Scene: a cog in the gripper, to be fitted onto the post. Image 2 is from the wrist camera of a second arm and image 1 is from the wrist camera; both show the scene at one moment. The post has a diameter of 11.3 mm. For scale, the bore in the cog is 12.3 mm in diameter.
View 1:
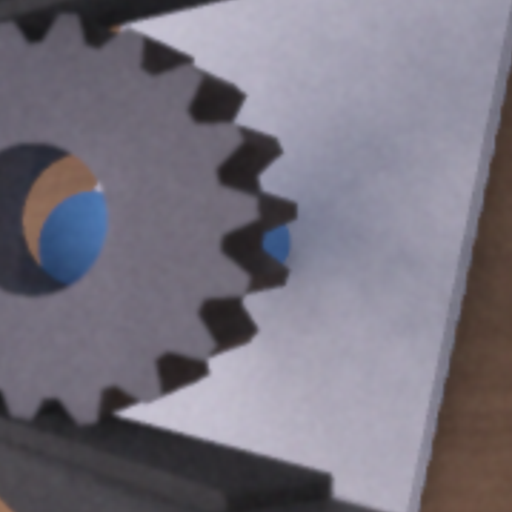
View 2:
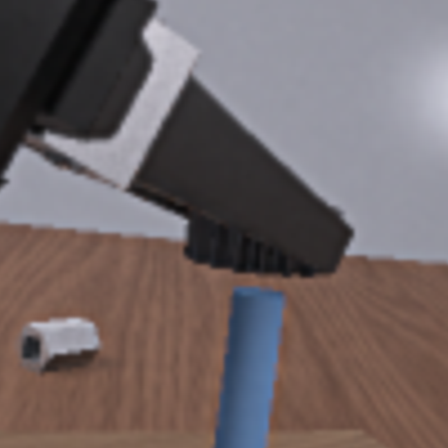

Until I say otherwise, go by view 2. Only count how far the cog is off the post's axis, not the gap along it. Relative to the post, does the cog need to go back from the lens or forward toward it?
Back from the lens, 3.4 mm.

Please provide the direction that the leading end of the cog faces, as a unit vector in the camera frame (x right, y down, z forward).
[-0.09, 0.99, 0.07]

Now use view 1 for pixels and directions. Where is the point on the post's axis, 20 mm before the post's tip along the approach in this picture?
(1, 253)

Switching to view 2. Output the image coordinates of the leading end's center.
(260, 262)

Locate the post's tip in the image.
(258, 292)

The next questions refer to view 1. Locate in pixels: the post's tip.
(94, 248)

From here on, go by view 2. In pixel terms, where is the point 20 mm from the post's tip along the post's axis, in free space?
(269, 199)

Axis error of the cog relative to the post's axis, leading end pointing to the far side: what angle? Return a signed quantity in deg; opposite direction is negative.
0

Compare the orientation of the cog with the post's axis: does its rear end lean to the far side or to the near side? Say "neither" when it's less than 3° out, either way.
neither

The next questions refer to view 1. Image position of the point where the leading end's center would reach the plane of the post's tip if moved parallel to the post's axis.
(116, 220)

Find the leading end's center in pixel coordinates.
(88, 220)

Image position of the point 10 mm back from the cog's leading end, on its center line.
(42, 219)

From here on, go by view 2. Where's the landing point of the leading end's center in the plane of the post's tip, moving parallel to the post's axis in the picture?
(256, 295)
